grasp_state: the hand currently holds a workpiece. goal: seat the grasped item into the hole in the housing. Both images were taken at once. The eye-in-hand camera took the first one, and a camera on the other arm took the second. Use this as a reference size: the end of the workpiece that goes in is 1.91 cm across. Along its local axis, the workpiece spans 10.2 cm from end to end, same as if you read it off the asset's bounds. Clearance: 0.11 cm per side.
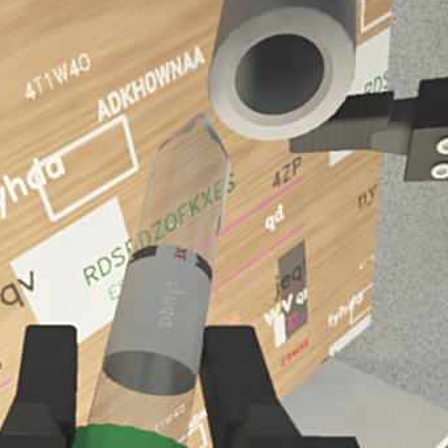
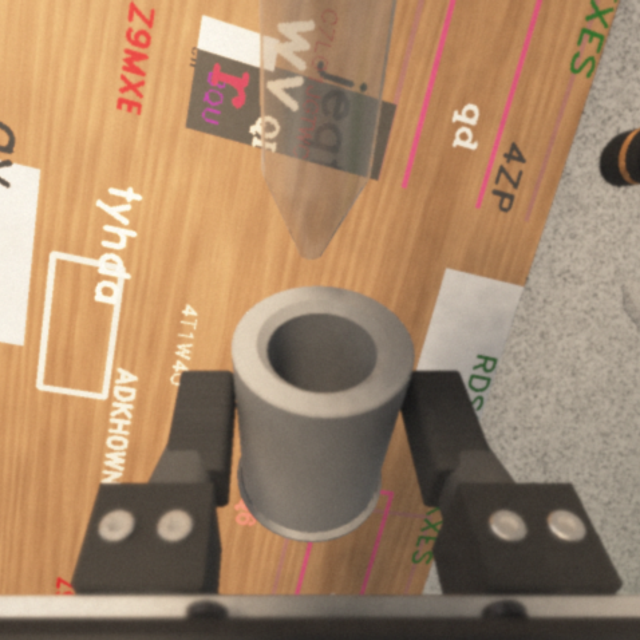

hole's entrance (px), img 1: (277, 82)
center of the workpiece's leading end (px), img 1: (200, 120)
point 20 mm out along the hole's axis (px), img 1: (271, 137)
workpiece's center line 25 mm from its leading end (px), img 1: (186, 190)
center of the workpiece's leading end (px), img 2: (310, 252)
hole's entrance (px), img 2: (322, 343)
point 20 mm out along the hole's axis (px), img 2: (331, 254)
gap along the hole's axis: 7 mm
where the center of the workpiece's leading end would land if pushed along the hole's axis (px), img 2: (308, 280)
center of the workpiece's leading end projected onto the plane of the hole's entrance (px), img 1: (204, 103)

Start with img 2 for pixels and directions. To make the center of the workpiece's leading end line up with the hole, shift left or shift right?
right

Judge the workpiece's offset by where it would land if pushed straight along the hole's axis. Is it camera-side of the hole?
No.

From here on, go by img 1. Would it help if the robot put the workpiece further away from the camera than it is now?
No
